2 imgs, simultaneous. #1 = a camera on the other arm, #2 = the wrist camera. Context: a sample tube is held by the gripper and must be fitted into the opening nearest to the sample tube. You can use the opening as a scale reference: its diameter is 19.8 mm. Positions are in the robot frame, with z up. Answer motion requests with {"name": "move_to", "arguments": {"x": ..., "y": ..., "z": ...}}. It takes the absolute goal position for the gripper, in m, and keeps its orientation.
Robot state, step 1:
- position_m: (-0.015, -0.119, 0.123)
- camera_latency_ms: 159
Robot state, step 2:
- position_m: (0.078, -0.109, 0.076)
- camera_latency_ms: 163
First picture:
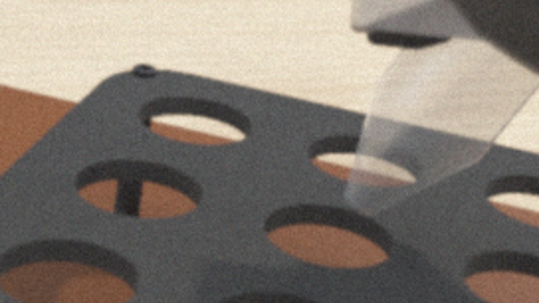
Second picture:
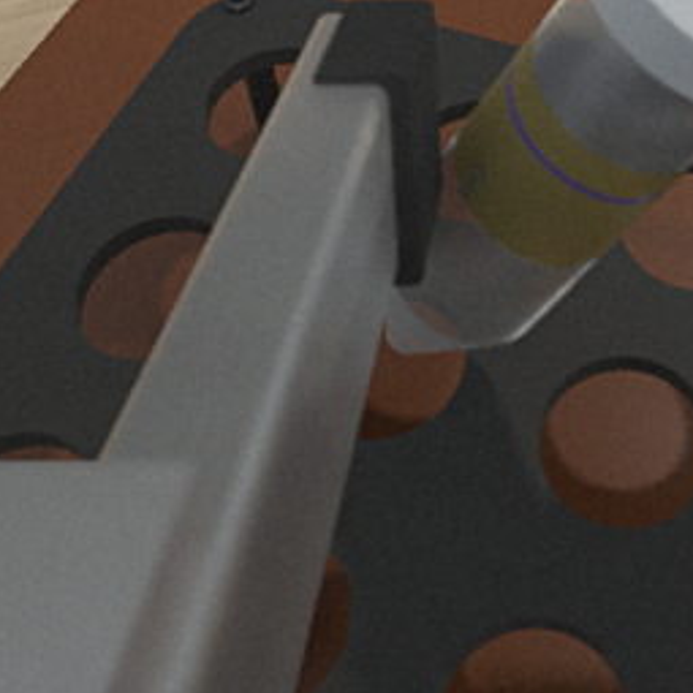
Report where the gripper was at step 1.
(-0.015, -0.119, 0.123)
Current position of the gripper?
(0.078, -0.109, 0.076)
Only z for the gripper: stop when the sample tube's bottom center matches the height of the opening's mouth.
{"name": "move_to", "arguments": {"x": 0.078, "y": -0.109, "z": 0.071}}
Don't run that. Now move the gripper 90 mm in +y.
{"name": "move_to", "arguments": {"x": 0.078, "y": -0.019, "z": 0.076}}
